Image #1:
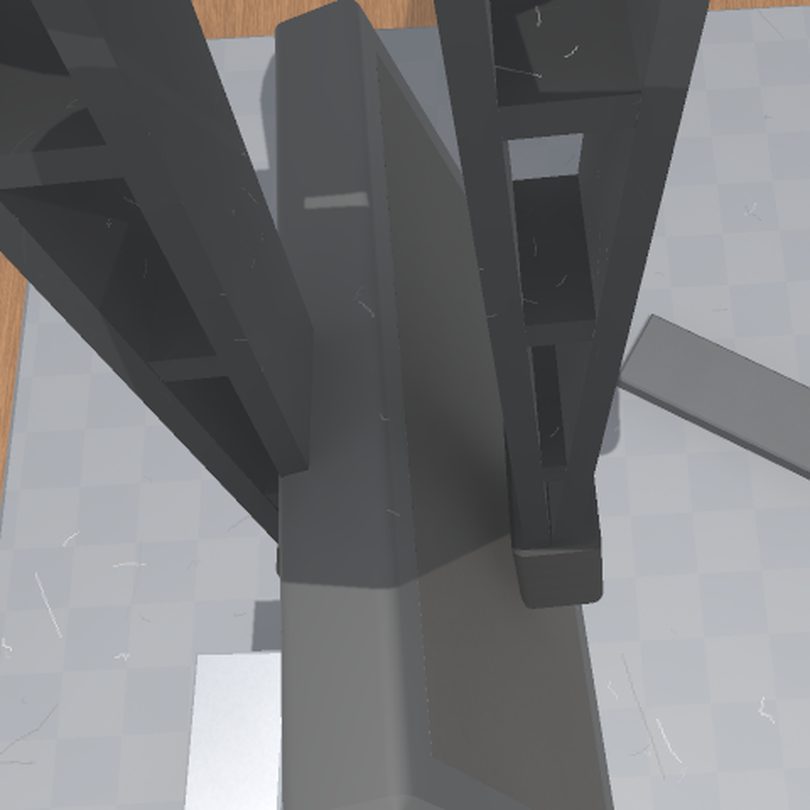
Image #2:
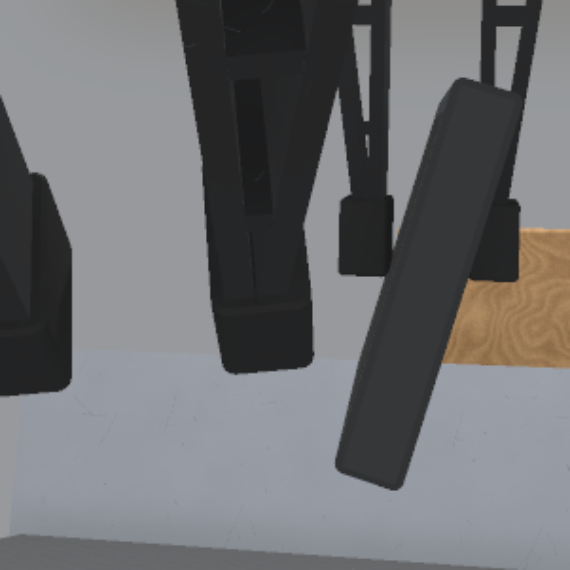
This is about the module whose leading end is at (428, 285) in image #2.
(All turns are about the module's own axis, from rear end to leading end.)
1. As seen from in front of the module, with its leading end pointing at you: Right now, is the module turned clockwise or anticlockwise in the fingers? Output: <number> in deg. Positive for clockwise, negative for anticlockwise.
16

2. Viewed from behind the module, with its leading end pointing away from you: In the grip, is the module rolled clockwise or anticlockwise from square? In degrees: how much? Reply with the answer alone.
16 degrees anticlockwise

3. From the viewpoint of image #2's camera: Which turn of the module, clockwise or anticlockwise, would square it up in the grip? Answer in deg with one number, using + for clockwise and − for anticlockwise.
-16
